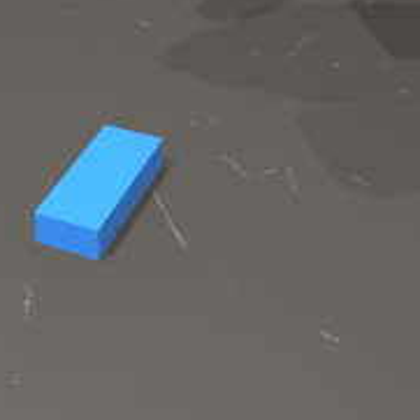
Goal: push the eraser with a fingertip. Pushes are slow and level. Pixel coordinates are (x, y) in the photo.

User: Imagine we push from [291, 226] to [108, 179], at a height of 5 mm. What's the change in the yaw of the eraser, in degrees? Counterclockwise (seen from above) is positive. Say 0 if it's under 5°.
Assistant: 37
